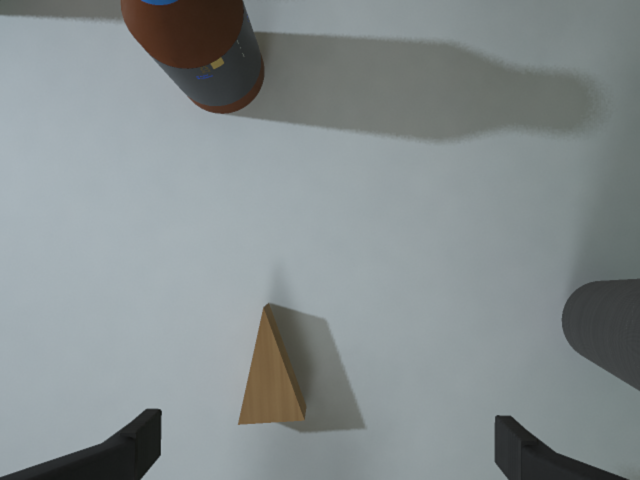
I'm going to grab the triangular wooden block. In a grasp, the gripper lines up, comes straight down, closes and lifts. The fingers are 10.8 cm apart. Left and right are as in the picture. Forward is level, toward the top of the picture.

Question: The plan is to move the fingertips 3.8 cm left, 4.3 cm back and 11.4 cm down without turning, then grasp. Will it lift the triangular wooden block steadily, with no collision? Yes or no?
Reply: No

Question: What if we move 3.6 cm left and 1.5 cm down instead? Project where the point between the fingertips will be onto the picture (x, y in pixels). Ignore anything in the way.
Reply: (228, 417)

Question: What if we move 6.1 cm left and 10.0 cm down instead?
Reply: (215, 361)

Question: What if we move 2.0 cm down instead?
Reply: (326, 414)

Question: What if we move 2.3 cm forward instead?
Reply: (326, 364)

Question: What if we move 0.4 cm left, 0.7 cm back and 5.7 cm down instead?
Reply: (319, 399)

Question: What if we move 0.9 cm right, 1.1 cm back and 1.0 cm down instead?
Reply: (353, 455)

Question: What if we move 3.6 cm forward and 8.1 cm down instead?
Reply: (327, 299)

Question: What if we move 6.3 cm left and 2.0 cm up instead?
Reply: (105, 462)
